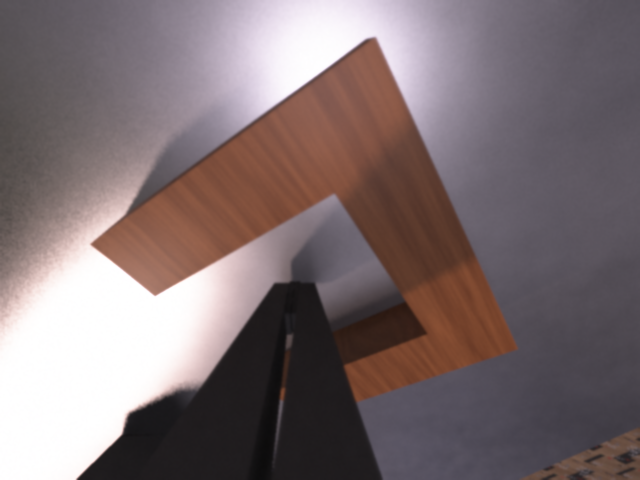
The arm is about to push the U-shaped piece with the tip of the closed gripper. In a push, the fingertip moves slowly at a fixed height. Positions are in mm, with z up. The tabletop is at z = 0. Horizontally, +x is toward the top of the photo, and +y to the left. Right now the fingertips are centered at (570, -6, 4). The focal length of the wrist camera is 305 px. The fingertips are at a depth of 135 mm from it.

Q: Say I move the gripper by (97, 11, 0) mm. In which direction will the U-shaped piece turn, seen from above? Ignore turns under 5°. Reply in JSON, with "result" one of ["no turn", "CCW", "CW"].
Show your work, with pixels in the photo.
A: The push goes from (295, 290) to (241, 22).
In the photo, it goes mostly up.
The center of mass is at (348, 273). Projected to the push's height, it's at (347, 264).
The push's line passes left of the center of mass.
Pushing up, left of the center of mass, turns it clockwise.
Answer: {"result": "CW"}
